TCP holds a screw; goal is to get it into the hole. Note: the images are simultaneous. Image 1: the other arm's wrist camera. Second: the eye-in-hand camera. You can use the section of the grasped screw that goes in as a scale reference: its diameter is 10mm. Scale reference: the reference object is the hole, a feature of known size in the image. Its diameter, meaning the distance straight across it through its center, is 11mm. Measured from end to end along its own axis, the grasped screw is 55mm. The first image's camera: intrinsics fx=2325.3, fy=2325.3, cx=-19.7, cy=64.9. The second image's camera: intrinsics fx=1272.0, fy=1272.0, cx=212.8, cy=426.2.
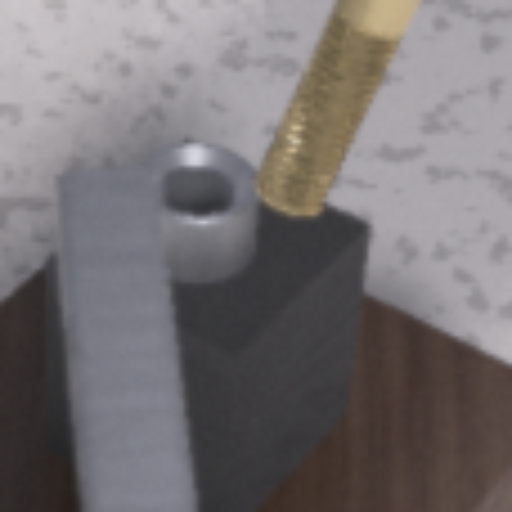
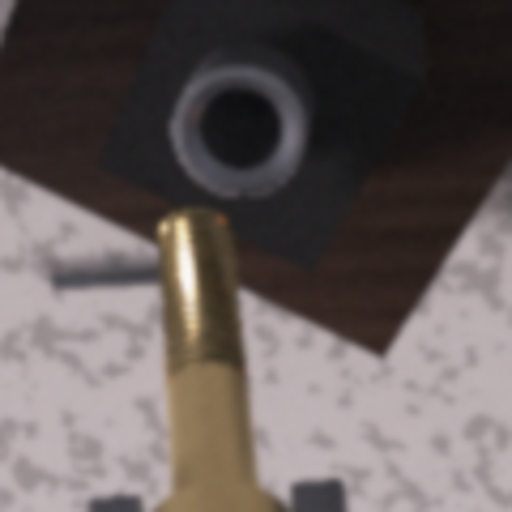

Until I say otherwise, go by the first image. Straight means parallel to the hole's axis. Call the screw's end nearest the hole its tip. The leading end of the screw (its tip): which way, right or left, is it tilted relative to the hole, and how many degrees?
Left, 17.1°

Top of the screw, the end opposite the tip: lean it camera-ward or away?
Camera-ward

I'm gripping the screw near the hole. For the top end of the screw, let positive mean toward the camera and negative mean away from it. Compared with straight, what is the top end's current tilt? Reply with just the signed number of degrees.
-9.8

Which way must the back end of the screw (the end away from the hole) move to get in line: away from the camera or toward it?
Toward it

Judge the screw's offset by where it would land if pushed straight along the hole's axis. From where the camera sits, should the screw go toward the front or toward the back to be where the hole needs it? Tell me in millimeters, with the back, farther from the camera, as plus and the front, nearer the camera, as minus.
+6.3 mm

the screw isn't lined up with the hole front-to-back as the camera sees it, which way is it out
forward, toward the camera

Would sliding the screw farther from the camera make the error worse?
No

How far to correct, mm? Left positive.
12.2 mm

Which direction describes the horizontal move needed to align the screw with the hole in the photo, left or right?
Left

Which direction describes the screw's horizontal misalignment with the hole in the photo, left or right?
Right
